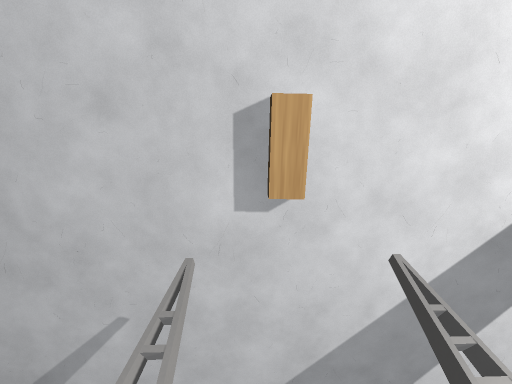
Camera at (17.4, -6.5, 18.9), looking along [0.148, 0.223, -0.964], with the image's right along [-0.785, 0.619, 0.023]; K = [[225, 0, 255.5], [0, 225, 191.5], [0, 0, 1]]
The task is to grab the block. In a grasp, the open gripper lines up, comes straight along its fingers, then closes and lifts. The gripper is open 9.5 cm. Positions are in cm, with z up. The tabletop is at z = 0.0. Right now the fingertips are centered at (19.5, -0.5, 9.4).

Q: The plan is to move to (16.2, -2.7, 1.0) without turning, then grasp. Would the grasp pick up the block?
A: Yes

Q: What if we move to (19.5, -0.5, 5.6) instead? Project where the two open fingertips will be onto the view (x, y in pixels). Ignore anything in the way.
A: (208, 228) and (355, 225)

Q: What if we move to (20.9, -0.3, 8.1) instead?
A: (183, 264) and (357, 261)
